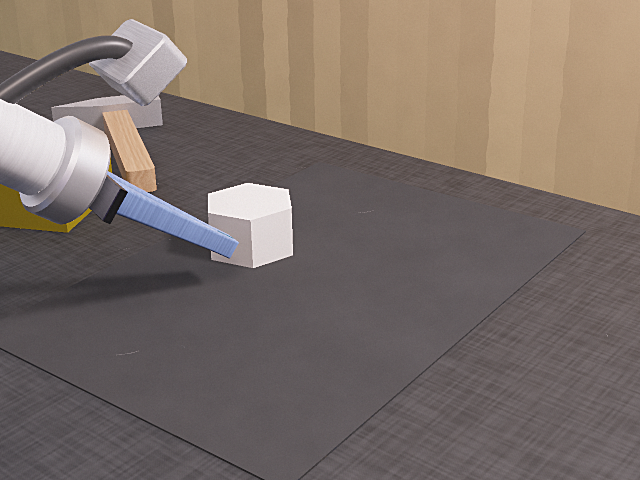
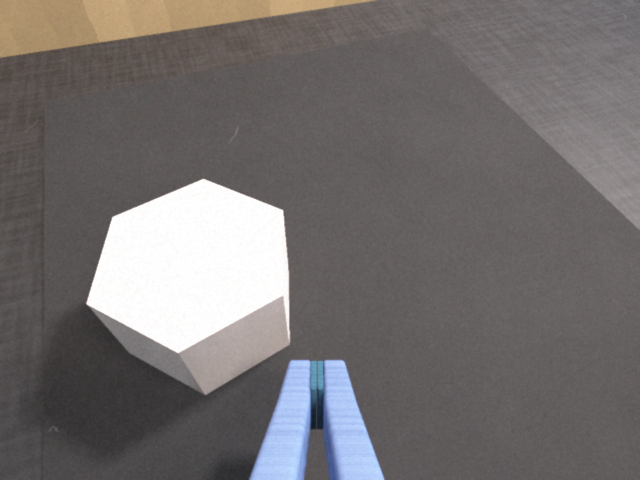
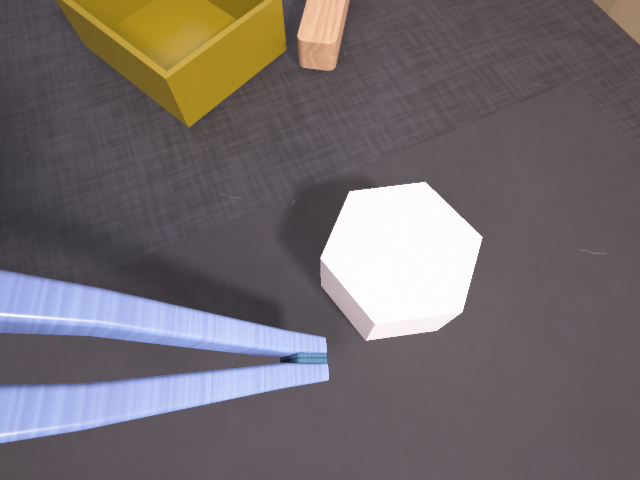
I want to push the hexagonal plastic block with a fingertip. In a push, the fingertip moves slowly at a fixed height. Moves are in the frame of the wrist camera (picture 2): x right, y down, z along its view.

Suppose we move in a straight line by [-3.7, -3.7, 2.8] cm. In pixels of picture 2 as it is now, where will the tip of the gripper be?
[217, 256]

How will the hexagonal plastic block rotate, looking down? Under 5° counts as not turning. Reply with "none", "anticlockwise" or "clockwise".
anticlockwise

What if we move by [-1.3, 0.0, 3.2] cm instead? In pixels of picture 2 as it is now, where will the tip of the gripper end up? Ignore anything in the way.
[282, 353]

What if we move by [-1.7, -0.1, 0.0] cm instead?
[260, 375]
